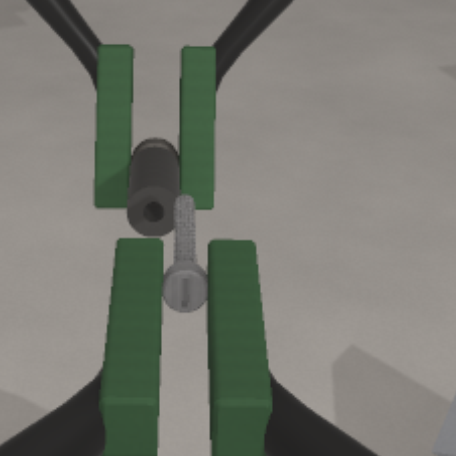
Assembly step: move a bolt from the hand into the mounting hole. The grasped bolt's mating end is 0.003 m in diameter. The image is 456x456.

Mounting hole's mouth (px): [153, 212]
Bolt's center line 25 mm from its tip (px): [185, 287]
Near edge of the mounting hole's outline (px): [153, 201]
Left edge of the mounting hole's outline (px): [143, 212]
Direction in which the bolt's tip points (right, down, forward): [-0.02, -0.18, 0.98]
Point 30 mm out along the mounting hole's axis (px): [151, 309]
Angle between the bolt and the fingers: 10°
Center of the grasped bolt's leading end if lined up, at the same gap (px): [153, 232]
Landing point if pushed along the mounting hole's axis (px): [183, 183]
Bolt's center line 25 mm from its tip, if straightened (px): [188, 285]
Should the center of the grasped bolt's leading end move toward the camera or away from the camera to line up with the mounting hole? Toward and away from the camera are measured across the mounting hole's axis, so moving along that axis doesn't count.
Away
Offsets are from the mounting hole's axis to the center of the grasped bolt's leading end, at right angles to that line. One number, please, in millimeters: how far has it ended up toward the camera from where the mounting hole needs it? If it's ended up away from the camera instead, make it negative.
+4.6 mm
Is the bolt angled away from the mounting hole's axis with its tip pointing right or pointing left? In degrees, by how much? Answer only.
Right, 1°
